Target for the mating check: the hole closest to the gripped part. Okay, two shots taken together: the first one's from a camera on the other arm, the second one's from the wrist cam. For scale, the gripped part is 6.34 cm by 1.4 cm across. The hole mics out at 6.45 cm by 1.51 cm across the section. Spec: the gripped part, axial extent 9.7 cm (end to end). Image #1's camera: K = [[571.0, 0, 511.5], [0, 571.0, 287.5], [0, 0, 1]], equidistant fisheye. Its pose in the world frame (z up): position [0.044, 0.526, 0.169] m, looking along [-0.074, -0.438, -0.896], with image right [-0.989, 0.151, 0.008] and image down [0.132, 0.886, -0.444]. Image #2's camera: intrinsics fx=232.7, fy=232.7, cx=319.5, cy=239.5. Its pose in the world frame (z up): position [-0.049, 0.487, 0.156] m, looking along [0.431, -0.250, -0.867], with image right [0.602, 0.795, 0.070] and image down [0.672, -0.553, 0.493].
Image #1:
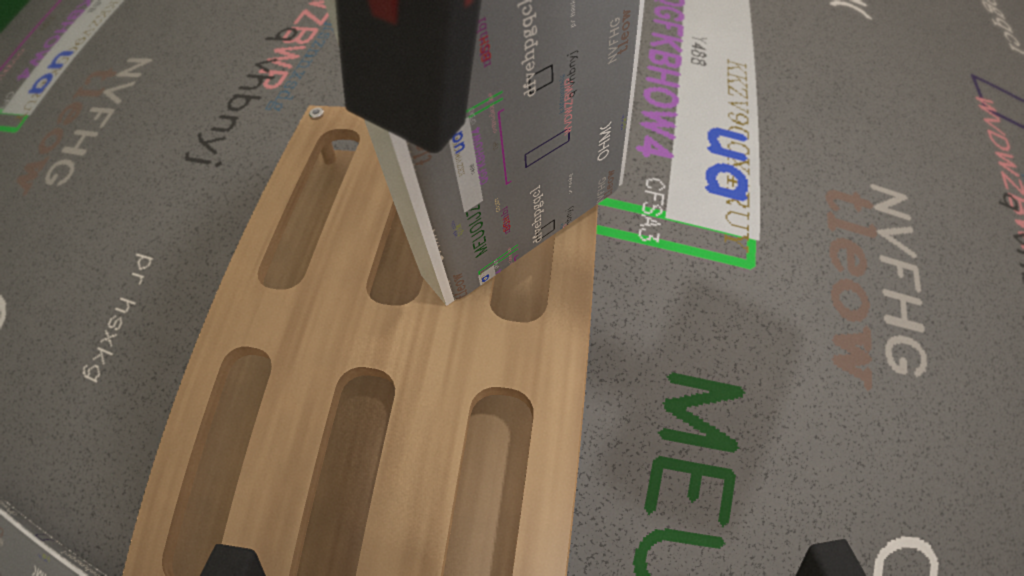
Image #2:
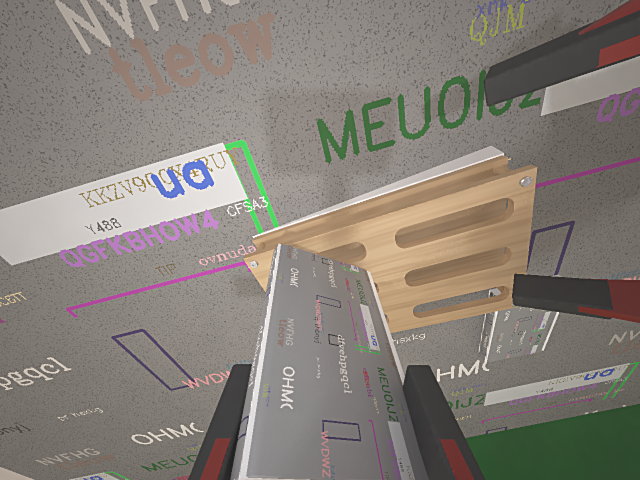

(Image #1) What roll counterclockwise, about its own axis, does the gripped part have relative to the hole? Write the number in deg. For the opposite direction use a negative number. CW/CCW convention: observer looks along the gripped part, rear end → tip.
-44

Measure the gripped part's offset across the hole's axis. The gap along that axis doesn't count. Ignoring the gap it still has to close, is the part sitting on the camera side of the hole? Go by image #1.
Yes

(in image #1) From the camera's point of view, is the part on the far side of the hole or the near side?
The near side

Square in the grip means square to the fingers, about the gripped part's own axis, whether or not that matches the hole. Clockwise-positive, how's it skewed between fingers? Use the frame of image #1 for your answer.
+23°

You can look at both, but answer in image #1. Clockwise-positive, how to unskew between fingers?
-23°

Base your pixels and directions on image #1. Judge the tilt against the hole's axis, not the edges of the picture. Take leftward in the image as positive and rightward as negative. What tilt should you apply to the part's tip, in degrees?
5°

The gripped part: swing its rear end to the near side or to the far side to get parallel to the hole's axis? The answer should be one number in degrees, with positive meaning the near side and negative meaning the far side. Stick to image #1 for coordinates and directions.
-3

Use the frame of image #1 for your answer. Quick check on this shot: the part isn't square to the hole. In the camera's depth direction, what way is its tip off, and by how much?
Away from the camera, 3°
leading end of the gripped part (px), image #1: [527, 225]
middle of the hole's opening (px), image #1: [529, 223]
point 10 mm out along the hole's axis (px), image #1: [531, 199]
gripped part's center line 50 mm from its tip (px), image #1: [517, 85]
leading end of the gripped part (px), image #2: [322, 265]
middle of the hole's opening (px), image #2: [317, 263]
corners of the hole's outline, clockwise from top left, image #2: [267, 267], [362, 239], [368, 258], [277, 283]
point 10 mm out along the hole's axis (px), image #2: [316, 273]
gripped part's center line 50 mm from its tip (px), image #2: [328, 337]
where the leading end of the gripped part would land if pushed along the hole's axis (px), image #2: [322, 262]
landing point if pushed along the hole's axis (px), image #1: [527, 232]
